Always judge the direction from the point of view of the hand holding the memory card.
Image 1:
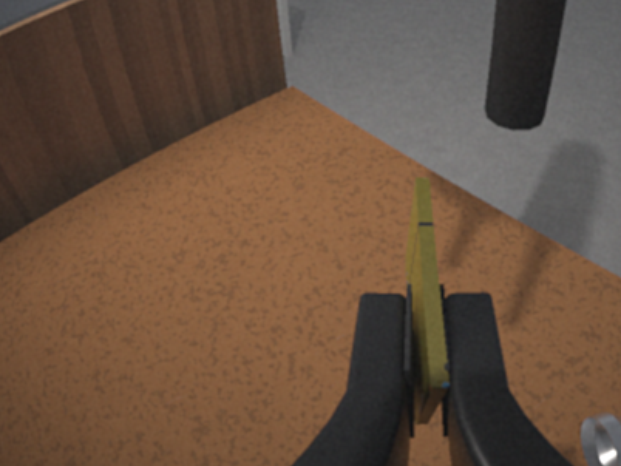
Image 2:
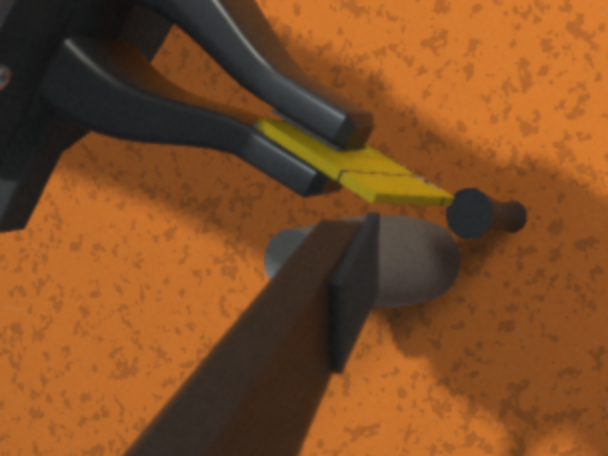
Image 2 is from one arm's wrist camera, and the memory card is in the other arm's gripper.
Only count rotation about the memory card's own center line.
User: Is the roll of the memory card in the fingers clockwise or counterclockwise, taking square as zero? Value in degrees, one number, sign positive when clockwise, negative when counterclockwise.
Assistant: 6

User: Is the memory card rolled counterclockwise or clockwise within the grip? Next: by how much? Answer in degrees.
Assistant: 6 degrees clockwise
